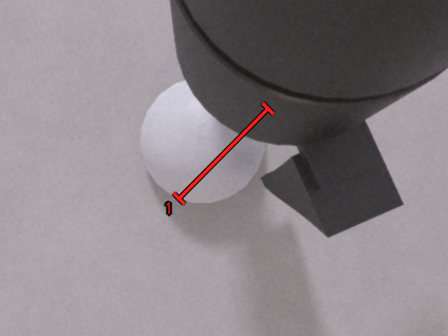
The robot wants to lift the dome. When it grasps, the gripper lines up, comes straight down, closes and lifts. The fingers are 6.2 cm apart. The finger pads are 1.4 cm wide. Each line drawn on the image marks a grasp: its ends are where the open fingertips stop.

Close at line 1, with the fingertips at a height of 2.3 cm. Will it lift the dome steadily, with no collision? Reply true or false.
false
